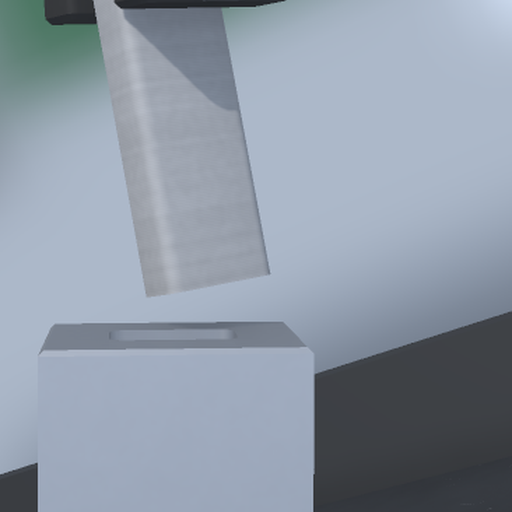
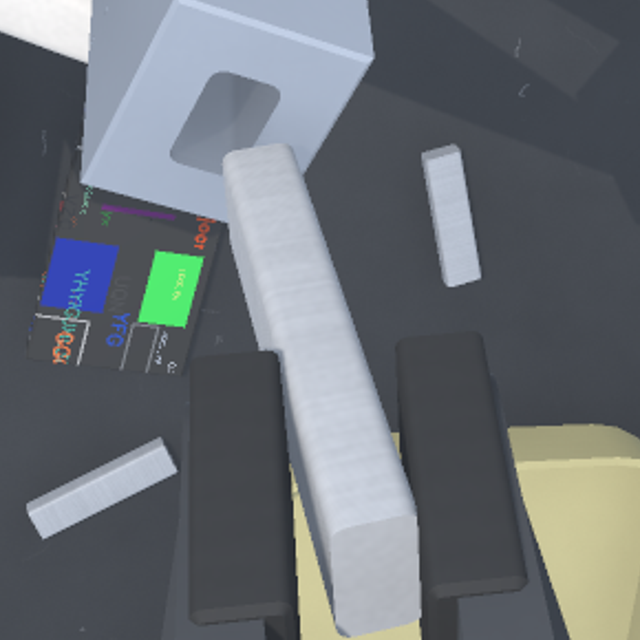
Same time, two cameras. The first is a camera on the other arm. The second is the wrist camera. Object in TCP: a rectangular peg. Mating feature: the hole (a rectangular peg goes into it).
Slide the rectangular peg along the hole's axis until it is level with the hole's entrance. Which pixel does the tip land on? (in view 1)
(208, 327)

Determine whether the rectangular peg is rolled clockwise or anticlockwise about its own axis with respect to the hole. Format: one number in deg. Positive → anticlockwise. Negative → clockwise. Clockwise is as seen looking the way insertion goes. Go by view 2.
27

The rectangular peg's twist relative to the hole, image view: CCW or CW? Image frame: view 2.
CCW

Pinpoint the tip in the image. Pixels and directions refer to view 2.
(261, 198)

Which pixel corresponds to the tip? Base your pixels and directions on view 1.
(208, 285)

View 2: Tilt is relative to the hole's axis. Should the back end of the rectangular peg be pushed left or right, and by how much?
Left, 9°

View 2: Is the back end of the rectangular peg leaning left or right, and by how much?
Right, 9°

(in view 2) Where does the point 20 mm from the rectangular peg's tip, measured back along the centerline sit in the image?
(315, 372)

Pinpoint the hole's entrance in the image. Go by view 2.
(224, 125)

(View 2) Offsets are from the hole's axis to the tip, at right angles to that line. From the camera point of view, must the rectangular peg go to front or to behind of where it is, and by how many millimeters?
To front, 5 mm

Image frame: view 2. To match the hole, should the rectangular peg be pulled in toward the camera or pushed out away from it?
Pulled in

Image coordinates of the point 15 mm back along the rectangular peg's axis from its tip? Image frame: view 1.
(176, 106)

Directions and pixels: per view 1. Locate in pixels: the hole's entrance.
(172, 334)

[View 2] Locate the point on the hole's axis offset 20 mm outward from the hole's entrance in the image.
(229, 321)

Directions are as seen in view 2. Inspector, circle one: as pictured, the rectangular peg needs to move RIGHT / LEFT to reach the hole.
Left

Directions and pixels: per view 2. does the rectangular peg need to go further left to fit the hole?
yes

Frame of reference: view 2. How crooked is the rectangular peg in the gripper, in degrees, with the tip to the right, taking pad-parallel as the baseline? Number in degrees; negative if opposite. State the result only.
-9

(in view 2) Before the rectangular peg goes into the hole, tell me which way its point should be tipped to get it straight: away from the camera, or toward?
Toward

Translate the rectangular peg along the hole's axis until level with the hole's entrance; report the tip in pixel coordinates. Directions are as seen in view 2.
(260, 167)

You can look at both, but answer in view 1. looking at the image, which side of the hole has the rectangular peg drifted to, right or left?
right

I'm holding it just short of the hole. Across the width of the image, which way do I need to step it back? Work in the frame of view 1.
To the left.
